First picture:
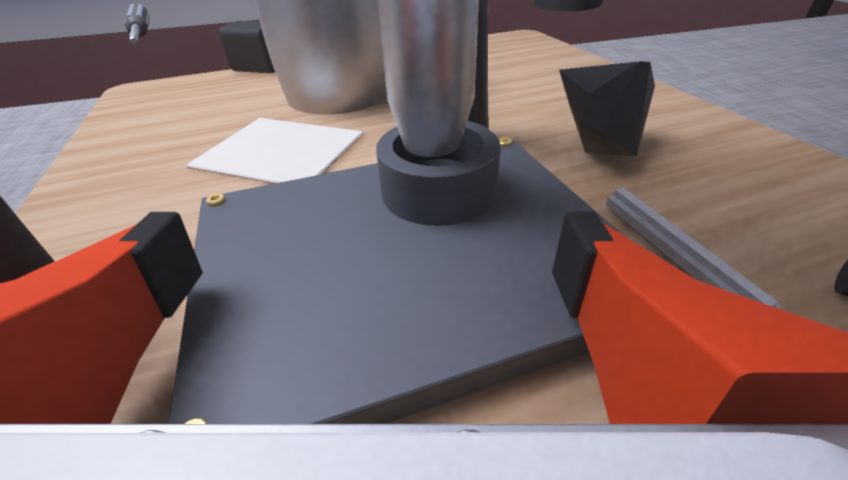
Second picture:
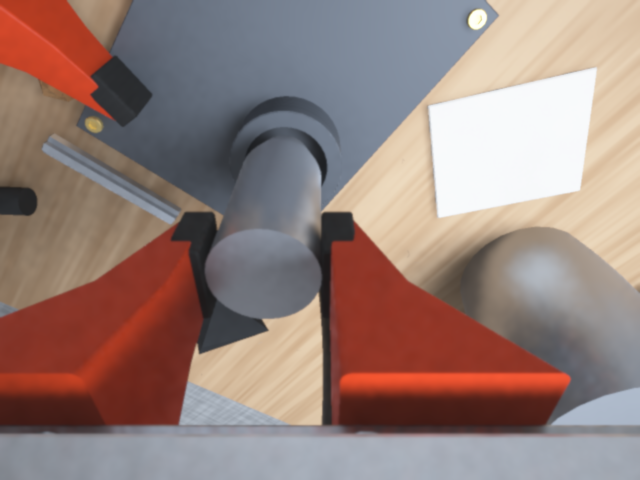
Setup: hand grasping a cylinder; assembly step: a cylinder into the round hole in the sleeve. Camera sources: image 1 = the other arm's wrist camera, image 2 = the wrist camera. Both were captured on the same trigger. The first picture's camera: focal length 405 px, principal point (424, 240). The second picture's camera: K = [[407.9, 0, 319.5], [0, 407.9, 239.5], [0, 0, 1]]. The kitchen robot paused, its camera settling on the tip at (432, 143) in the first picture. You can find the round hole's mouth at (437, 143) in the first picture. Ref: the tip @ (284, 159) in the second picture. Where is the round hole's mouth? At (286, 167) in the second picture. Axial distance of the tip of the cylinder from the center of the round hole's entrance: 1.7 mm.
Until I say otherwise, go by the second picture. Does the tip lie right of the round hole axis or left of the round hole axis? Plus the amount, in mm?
1 mm left
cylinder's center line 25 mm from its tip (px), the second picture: (278, 193)
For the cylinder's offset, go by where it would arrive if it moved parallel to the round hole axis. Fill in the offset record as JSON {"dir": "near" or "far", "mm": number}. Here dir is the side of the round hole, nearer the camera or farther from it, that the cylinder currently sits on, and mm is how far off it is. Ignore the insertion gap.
{"dir": "near", "mm": 4}
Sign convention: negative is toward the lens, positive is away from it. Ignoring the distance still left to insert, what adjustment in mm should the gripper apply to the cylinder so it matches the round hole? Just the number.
4
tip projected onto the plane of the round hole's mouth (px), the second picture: (284, 157)
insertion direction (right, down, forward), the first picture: [0.04, 0.76, 0.64]
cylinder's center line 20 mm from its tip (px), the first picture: (430, 77)
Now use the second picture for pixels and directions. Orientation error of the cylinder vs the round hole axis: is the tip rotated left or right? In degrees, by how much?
0 degrees
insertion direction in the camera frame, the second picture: [0.00, -0.56, 0.83]
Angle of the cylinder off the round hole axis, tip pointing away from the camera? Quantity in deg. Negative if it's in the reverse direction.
0
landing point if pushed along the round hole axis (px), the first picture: (432, 148)
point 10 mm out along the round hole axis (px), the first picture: (437, 112)
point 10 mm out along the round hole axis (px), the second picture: (284, 180)
